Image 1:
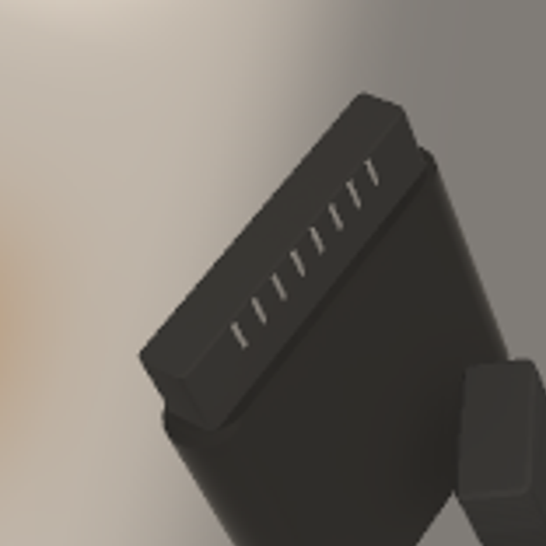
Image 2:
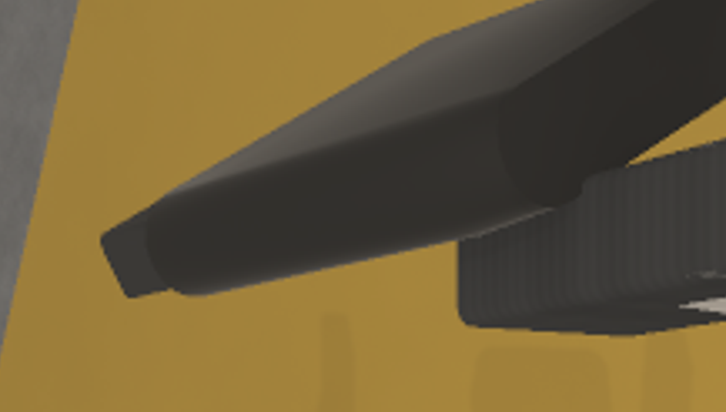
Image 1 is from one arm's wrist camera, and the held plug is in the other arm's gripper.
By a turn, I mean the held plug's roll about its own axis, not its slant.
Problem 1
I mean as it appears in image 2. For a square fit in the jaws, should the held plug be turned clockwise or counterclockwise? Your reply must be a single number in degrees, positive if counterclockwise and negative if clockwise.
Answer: -31
